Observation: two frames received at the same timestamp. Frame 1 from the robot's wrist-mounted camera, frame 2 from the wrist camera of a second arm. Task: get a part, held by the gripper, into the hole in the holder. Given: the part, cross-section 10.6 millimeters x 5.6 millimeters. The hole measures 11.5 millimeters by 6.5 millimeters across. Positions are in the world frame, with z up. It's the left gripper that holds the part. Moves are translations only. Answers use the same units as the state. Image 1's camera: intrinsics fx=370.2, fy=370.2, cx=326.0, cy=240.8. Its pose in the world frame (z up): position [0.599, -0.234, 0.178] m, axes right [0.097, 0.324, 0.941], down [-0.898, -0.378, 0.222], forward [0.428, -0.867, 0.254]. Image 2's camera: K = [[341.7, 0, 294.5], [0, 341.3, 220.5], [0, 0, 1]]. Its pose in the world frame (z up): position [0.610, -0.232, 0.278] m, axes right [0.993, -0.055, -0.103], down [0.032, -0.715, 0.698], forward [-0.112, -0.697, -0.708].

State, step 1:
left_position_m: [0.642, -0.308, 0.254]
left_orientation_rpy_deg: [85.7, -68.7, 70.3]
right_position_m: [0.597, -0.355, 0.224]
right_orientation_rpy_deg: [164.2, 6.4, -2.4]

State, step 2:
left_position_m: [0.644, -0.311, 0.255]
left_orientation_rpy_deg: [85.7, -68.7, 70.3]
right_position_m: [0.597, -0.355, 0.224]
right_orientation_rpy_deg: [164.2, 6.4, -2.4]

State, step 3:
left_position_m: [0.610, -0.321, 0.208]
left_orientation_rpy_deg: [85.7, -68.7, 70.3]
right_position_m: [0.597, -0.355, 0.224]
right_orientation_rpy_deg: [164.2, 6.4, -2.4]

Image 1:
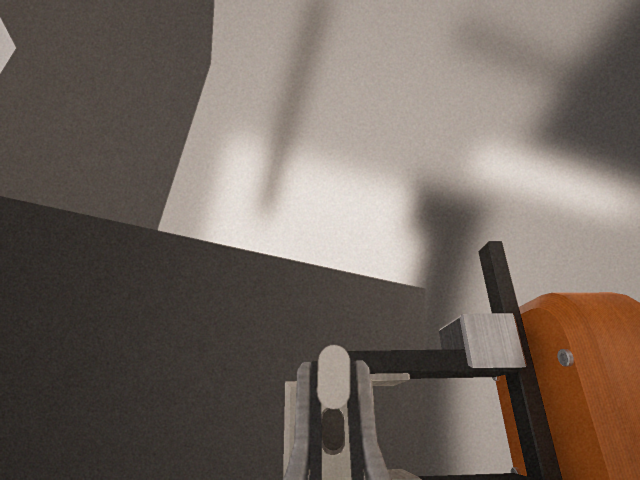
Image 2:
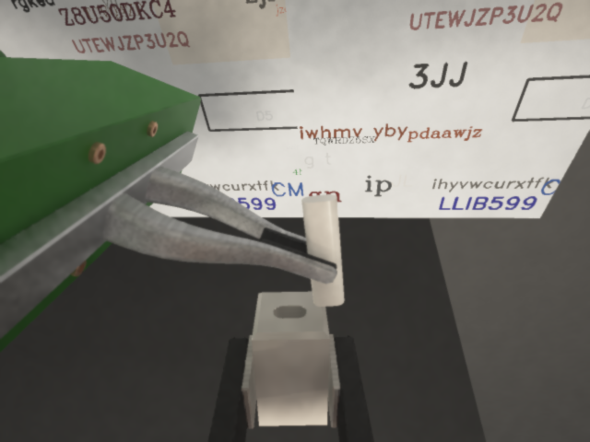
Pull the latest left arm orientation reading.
[85.7, -68.7, 70.3]
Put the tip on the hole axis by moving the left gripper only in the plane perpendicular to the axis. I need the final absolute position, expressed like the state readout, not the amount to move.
[0.597, -0.321, 0.209]
